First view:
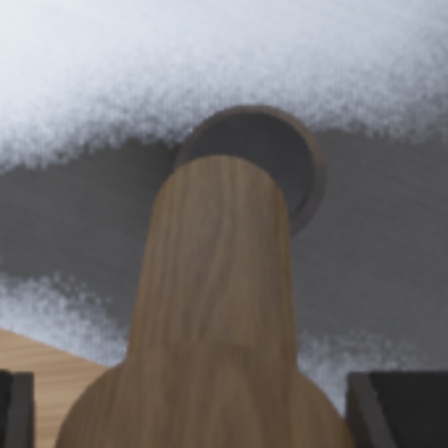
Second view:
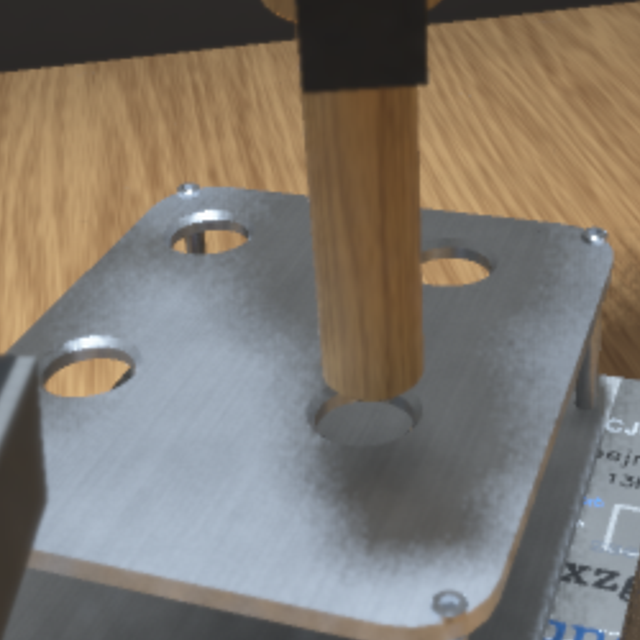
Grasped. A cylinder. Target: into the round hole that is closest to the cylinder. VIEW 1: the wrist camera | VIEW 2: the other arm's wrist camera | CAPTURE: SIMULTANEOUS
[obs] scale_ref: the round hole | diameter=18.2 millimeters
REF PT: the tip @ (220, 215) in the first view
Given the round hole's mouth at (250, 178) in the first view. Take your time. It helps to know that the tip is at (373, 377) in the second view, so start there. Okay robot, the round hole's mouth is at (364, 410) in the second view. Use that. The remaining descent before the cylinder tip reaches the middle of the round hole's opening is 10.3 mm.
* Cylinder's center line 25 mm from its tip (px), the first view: (216, 286)
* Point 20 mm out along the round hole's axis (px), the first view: (262, 227)
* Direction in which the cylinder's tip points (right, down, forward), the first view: [0.06, -0.39, 0.92]
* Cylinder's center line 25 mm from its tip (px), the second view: (367, 256)
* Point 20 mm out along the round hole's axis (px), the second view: (359, 316)
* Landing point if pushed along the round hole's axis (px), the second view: (375, 425)
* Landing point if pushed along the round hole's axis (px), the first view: (216, 191)
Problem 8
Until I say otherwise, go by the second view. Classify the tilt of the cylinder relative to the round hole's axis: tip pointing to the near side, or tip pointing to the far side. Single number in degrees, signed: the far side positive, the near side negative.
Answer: 4
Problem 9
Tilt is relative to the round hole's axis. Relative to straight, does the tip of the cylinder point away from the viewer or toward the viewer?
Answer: away
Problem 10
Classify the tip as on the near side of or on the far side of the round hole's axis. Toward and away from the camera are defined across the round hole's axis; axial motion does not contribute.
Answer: Near side
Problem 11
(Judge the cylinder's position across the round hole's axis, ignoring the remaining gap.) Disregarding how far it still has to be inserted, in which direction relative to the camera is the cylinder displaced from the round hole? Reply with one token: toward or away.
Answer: toward
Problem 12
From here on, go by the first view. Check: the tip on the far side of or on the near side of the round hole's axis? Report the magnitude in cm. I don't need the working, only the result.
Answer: 0.07 cm to the far side
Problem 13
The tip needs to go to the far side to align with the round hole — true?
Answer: No
